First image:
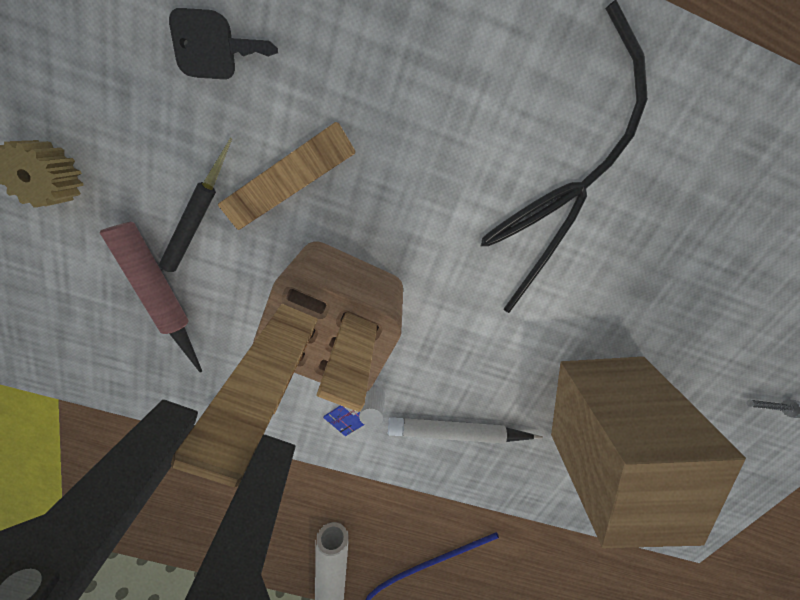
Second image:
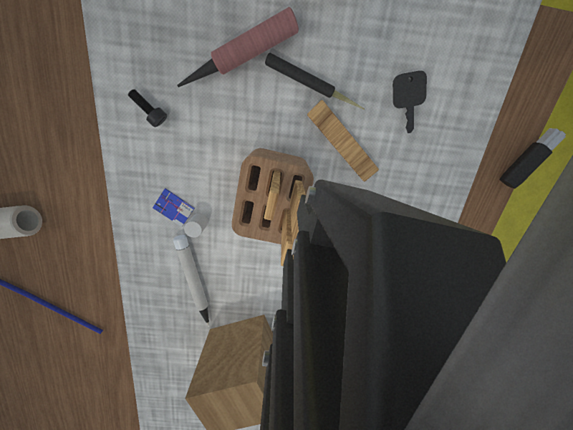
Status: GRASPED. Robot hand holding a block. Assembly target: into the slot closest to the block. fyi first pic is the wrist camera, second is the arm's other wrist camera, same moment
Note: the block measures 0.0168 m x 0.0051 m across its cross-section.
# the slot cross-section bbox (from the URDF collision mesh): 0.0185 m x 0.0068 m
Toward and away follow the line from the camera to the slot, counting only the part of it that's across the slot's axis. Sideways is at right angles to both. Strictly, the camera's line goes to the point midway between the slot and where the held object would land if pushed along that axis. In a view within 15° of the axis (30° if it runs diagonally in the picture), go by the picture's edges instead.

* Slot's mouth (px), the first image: [305, 303]
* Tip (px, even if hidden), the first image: [298, 314]
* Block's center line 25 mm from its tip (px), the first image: [279, 346]
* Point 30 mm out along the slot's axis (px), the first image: [285, 338]
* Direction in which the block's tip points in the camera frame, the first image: [0.03, -0.44, 0.90]
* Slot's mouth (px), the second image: [295, 188]
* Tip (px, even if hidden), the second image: [295, 192]
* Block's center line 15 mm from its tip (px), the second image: [296, 198]
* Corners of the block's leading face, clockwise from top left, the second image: [296, 181], [300, 182], [295, 202], [291, 201]
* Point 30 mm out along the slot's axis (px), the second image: [297, 200]
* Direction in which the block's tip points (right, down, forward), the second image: [-0.01, -0.35, 0.94]
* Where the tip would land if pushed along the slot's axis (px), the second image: [295, 188]
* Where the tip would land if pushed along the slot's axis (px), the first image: [305, 303]
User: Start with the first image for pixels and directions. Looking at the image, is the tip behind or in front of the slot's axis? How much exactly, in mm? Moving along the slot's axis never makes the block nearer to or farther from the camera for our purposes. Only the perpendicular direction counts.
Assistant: Behind, 0.1 mm
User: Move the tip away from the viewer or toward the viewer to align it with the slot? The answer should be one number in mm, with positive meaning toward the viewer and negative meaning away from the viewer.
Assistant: 0.1
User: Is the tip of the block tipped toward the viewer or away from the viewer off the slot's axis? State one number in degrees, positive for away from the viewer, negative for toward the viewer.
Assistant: 0
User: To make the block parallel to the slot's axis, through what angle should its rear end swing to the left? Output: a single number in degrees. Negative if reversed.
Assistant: 0
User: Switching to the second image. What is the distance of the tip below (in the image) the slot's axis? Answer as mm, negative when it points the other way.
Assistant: -0.1
